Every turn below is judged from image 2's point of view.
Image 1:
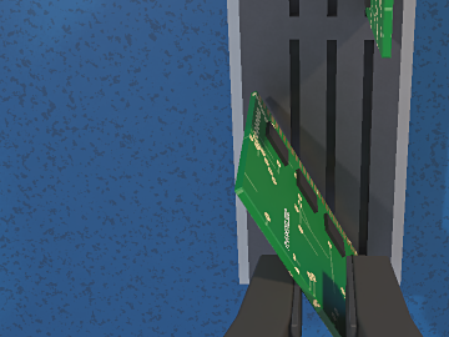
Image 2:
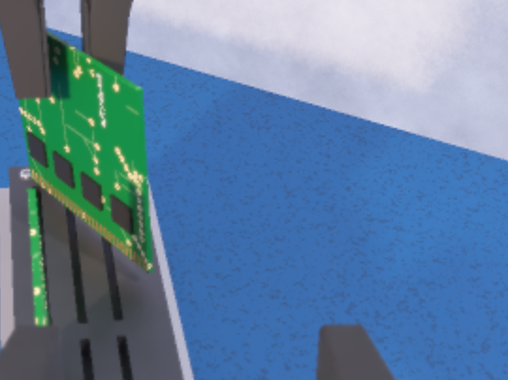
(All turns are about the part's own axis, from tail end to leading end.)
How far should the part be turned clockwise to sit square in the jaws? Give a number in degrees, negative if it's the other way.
+29

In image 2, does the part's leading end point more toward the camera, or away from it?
away
